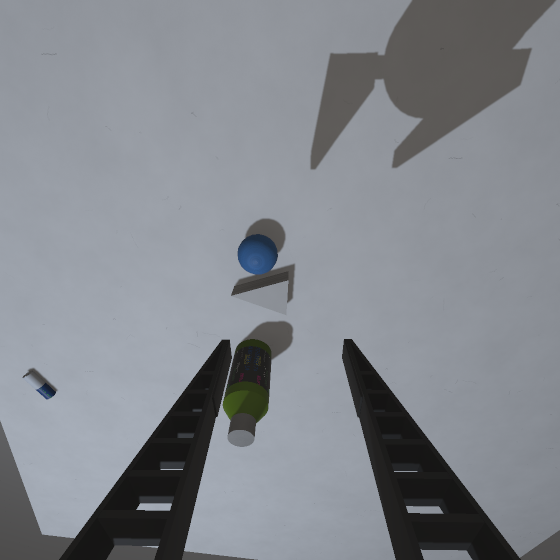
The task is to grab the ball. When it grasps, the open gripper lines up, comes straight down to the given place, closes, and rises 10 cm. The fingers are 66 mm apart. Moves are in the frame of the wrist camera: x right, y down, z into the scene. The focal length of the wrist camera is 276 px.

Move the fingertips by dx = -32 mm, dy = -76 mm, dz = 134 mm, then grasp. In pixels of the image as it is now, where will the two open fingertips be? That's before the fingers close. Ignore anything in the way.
(223, 247) and (284, 246)

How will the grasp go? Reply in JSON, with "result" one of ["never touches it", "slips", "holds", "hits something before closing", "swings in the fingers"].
{"result": "holds"}

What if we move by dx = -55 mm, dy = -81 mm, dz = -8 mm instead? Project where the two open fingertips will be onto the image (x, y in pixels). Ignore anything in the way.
(130, 209) and (247, 207)

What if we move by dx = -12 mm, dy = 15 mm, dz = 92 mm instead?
(235, 340) and (307, 340)

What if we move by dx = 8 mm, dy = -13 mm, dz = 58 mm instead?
(253, 314) and (336, 314)

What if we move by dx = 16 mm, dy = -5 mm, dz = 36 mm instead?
(262, 329) and (354, 328)

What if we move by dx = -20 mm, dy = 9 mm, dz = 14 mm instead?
(204, 358) and (307, 357)

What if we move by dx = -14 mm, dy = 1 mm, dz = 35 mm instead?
(219, 338) and (311, 338)

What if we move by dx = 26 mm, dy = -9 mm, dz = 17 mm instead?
(275, 327) and (377, 327)
